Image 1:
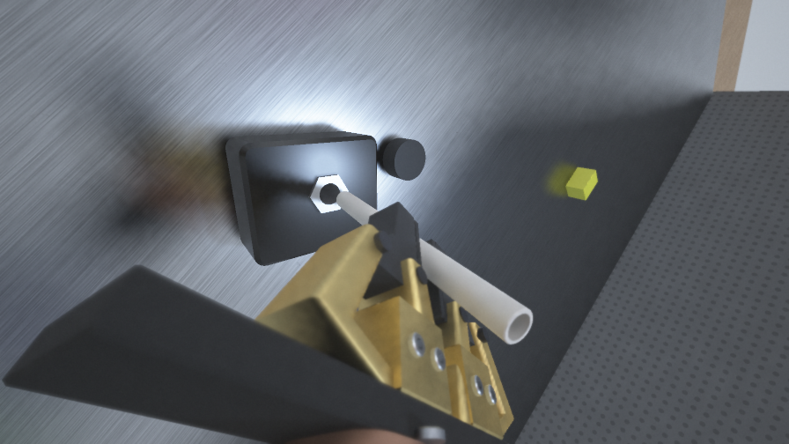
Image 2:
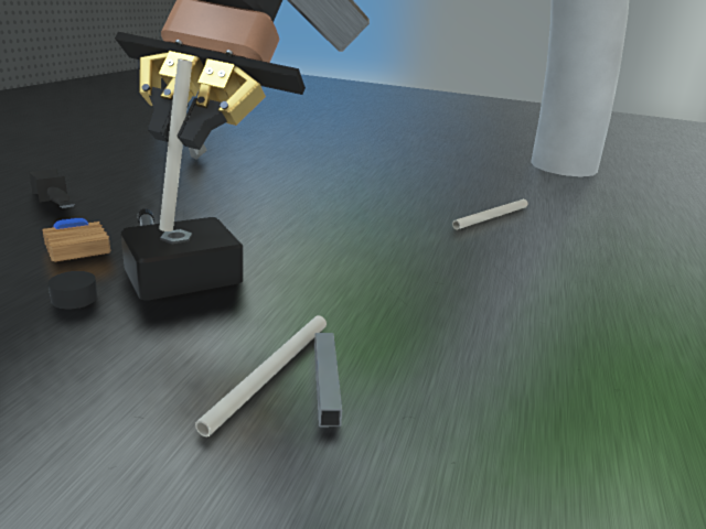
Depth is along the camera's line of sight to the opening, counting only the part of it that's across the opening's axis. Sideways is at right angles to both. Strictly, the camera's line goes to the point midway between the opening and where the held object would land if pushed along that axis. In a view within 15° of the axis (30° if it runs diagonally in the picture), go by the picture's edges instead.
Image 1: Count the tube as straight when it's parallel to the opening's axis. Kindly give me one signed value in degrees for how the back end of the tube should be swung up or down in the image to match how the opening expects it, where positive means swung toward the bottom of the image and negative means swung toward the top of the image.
-4°

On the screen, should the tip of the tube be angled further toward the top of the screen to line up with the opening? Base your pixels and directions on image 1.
No

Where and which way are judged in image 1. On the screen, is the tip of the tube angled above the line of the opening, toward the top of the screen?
Yes

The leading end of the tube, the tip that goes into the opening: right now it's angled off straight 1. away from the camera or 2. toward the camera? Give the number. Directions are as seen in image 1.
1

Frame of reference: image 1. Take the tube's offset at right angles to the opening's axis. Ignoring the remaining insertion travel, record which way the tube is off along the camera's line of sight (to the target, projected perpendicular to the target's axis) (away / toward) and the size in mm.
Away, 6 mm

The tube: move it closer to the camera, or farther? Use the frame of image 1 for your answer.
Closer
